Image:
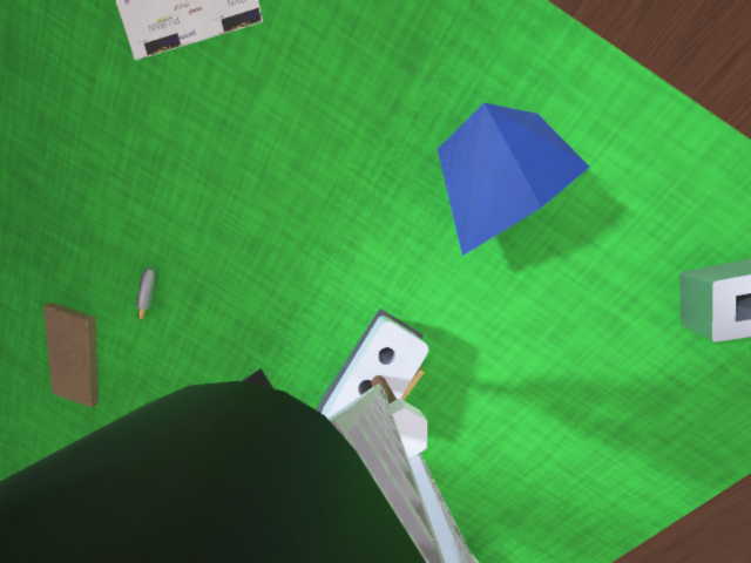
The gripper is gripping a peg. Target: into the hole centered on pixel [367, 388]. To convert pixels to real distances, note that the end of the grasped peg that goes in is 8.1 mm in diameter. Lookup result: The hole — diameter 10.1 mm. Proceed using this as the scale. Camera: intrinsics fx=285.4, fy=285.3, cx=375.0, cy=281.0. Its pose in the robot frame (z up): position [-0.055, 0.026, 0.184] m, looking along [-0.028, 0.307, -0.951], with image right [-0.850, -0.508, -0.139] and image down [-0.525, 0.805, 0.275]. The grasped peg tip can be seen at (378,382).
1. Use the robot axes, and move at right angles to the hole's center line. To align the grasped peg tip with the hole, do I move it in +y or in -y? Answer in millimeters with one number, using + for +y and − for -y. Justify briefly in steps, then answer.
Move right ≈ -6.7 mm, along [-0.79, -0.58, -0.22]
Move away from the camera ≈ 3.2 mm, along [-0.62, 0.74, 0.27]
y: -6.7 × -0.58 + 3.2 × 0.74 = 6.3 mm
Final answer: 6.3

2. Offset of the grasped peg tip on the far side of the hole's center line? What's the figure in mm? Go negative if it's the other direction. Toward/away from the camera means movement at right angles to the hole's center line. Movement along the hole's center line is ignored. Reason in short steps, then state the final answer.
Tip at (378,382), hole at (367,388)
Gap along the axis ≈ 1.5 mm
Pushed straight in, it lands at (378,381)
Its miss has a component of 5.8 px towards the camera
Scale that way ≈ 1.79 px/mm
Offset = 5.8 / 1.79 = 3.2 mm
Final answer: -3.2

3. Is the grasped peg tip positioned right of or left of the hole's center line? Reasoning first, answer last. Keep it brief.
Tip at (378,382), hole at (367,388)
Gap along the axis ≈ 1.5 mm
Pushed straight in, it lands at (378,381)
Its miss has a component of 11.9 px right
Scale that way ≈ 1.78 px/mm
Offset = 11.9 / 1.78 = 6.7 mm
Final answer: Right

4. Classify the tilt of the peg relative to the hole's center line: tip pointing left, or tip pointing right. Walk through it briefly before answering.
Tip at (378,382)
50 mm back along its center line: (396,418)
If it were straight, that would be at (386,425)
The difference has a component of 10.9 px right
At about 2.6 px/mm, that's 10.9 / 2.6 = 4.2 mm
Its back end leans asin(4.2 / 50) = 5° that way, so its tip points left
Final answer: Left

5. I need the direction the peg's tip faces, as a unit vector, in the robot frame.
[0.04, 0.43, -0.90]

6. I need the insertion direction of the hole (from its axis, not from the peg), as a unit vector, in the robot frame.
[0.00, 0.35, -0.94]

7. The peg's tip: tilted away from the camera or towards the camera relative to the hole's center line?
Away

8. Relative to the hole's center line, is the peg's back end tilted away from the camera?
No

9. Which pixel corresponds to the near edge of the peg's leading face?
(377,375)

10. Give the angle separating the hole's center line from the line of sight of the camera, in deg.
19

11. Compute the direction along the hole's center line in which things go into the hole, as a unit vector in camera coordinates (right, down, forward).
[-0.05, 0.02, 1.00]

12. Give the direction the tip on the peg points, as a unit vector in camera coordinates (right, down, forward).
[-0.13, 0.07, 0.99]
